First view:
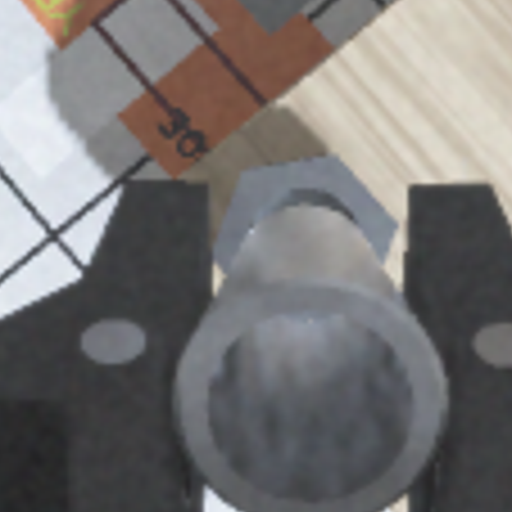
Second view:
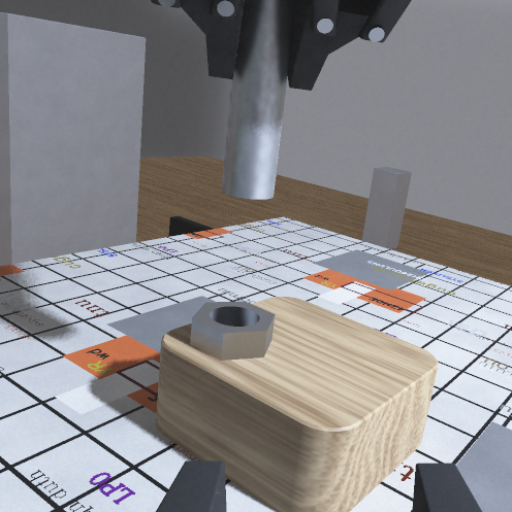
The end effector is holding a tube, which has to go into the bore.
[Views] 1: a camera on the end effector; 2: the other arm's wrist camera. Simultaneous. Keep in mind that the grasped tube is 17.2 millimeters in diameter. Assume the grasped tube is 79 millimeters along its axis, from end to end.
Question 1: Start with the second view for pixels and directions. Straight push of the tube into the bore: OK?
Yes. It's lined up and straight, so push it straight in.
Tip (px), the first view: (305,272)
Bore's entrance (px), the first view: (304,241)
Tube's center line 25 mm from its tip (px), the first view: (306,298)
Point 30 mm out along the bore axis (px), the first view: (305,260)
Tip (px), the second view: (247,193)
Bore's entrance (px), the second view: (234,316)
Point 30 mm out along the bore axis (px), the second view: (243,234)
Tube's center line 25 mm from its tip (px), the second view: (255,116)
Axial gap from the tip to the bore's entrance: 44 mm
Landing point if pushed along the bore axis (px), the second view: (234,316)
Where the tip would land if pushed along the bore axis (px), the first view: (304,242)
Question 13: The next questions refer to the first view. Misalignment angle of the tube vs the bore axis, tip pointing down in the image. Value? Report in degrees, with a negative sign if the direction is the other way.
0
